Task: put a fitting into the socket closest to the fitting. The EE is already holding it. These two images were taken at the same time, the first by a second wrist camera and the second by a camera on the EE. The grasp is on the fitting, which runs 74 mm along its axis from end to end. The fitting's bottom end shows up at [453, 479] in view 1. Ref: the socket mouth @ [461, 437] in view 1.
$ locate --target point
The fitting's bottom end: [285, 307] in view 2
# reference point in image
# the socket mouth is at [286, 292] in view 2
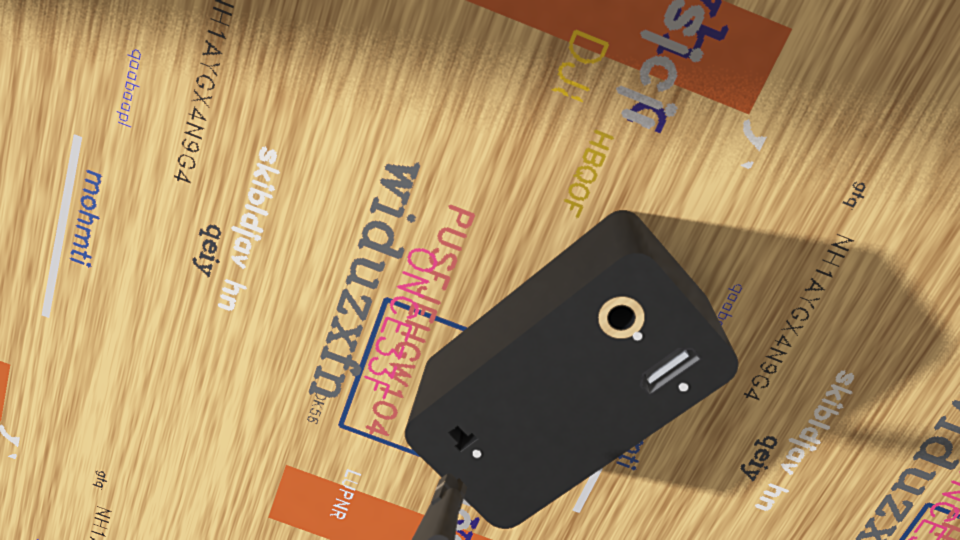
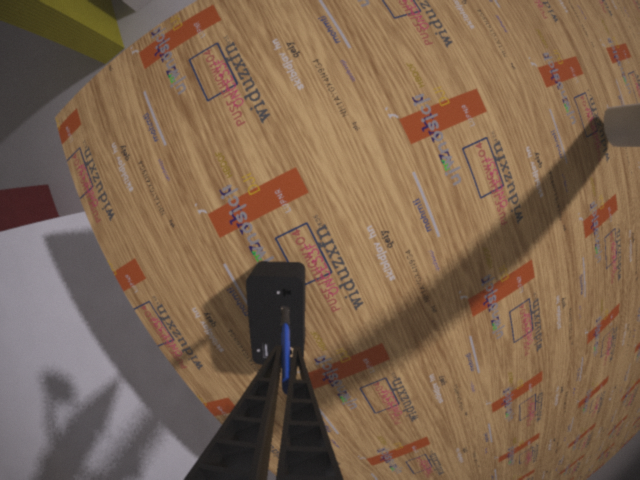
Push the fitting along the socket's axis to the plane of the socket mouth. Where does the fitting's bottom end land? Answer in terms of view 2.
[288, 294]
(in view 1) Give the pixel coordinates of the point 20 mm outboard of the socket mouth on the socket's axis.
[451, 485]
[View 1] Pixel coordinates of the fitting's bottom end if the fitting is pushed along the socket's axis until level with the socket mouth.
[462, 430]
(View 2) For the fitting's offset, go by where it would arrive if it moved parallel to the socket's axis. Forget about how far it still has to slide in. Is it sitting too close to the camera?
No
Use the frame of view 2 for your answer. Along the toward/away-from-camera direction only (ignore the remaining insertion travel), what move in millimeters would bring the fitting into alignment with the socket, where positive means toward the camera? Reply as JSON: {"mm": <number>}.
{"mm": 1}
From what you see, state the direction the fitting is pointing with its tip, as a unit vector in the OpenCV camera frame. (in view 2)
[-0.11, -0.21, 0.97]
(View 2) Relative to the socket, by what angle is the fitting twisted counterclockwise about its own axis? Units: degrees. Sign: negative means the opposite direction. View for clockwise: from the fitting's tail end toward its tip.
0
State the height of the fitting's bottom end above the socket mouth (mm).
20 mm
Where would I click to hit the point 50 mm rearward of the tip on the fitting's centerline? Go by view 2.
[285, 353]
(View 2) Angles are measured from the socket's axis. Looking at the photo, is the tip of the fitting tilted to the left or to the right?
To the left.
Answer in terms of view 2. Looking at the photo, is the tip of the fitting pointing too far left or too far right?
It's pointing too far left.
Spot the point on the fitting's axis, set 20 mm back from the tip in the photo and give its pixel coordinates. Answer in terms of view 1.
[435, 530]
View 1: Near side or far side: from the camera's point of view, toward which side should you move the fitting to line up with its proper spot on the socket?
Far side
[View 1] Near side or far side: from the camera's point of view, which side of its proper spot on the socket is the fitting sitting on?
Near side
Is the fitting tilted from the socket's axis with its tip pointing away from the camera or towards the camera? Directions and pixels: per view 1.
away
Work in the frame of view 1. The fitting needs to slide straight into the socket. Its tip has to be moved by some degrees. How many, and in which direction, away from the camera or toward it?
5 degrees, toward the camera.
